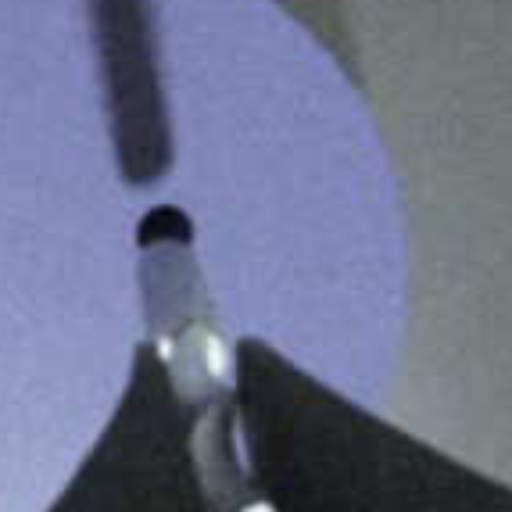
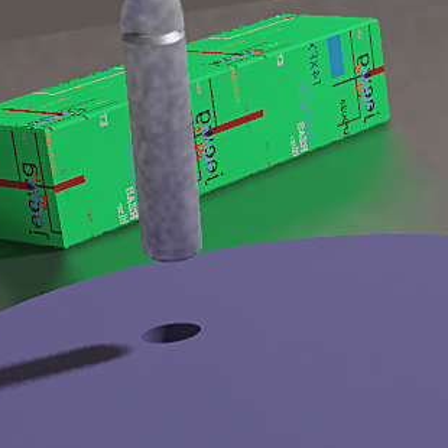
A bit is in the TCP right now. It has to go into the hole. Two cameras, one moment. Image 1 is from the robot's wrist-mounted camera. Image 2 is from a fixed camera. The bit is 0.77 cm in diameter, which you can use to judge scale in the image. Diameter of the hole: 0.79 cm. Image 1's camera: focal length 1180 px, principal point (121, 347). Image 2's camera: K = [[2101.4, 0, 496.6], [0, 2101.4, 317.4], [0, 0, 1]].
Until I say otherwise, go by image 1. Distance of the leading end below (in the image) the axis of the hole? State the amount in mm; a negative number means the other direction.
1.5
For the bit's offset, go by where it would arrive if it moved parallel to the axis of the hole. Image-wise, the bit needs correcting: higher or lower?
Higher
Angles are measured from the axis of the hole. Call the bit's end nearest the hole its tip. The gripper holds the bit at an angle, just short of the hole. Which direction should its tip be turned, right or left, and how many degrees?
Left, 10 degrees
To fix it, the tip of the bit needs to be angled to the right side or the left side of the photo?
It needs to be angled to the left side.
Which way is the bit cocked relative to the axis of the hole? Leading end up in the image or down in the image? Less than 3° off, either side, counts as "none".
none
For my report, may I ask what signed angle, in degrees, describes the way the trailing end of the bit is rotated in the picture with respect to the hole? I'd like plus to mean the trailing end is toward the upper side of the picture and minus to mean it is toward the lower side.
-2°
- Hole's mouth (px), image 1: (165, 233)
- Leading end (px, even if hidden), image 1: (166, 268)
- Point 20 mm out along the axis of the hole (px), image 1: (207, 272)
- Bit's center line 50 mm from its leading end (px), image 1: (213, 446)
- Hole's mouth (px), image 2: (171, 333)
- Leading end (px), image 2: (172, 252)
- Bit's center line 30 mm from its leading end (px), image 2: (152, 29)
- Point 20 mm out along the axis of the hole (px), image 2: (148, 185)
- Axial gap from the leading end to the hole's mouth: 11.6 mm
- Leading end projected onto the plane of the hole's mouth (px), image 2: (185, 336)
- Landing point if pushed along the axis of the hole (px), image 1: (145, 246)
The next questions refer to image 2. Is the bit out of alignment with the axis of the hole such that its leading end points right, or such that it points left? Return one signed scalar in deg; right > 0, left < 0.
-3
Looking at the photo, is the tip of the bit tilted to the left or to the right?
To the left.
